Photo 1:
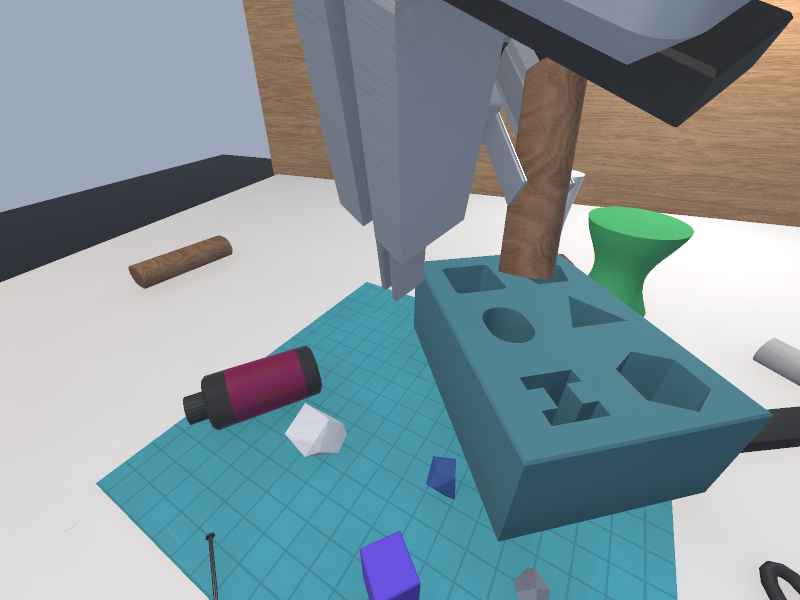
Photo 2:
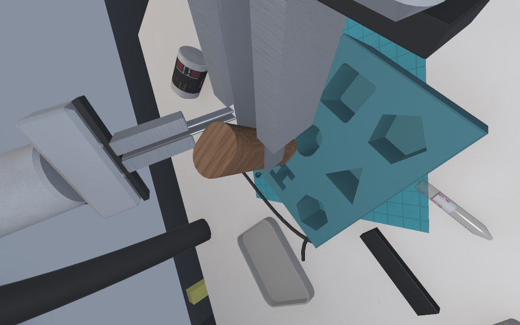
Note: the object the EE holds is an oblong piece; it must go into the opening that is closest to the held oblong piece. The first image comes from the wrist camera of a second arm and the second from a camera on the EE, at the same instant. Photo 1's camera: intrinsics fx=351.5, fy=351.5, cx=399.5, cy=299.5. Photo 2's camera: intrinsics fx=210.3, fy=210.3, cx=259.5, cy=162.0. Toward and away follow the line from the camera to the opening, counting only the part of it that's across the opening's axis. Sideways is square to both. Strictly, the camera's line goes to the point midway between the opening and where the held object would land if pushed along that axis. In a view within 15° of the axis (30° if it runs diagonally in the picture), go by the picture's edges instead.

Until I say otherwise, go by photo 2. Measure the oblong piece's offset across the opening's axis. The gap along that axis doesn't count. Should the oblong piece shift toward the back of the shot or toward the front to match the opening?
Toward the front

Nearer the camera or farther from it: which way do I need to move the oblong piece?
Nearer the camera.

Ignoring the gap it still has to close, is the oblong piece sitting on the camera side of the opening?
No

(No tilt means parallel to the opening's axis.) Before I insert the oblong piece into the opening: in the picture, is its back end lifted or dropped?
Lifted

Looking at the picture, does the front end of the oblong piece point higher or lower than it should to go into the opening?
lower

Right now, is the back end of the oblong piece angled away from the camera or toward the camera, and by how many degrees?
Toward the camera, 21.4 degrees

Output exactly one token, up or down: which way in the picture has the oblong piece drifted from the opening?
down

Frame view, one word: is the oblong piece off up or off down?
down

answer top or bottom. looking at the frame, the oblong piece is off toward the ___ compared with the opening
bottom

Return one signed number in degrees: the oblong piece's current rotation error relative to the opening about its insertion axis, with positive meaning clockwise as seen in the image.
-3.2

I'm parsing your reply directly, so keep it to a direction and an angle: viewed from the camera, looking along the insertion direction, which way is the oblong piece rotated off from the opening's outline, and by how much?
counterclockwise 3.2°
